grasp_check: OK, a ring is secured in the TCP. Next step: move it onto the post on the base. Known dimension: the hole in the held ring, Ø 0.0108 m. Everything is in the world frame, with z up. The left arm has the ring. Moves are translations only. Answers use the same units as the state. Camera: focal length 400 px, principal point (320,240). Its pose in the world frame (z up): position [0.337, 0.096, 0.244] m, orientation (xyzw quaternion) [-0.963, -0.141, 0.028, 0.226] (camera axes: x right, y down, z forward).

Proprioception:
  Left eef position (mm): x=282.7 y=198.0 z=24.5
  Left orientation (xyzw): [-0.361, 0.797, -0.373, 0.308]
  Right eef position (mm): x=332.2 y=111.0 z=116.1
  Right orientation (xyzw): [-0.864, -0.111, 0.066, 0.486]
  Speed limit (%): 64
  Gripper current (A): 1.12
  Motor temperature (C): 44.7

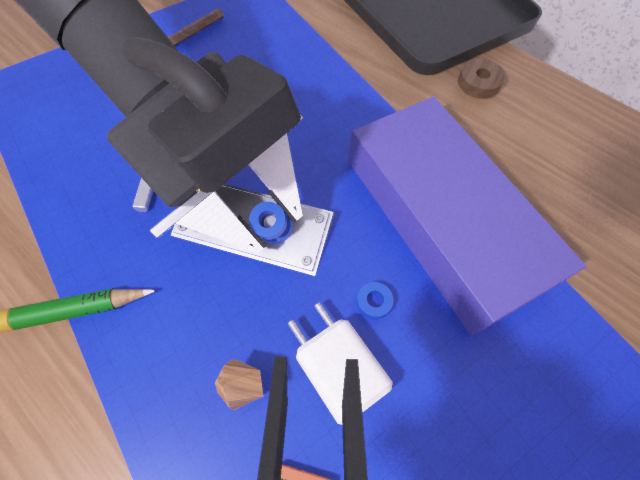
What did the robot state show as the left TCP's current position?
x=282.7 y=198.0 z=24.5
